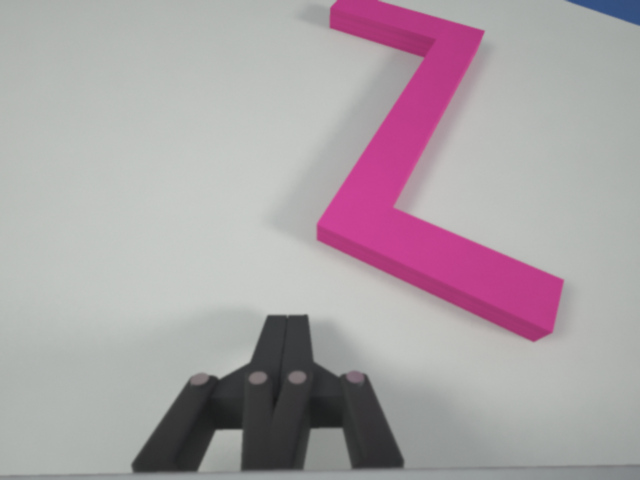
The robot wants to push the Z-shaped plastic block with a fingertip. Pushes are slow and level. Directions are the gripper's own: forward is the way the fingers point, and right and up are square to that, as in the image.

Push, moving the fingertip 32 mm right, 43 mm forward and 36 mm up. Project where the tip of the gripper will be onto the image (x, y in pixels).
[364, 201]

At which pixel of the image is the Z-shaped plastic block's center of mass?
[414, 118]

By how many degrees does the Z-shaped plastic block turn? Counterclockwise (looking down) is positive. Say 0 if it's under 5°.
0

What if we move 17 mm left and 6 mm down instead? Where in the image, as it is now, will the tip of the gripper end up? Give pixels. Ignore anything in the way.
[243, 341]

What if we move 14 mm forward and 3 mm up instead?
[290, 300]

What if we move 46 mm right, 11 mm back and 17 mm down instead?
[420, 385]
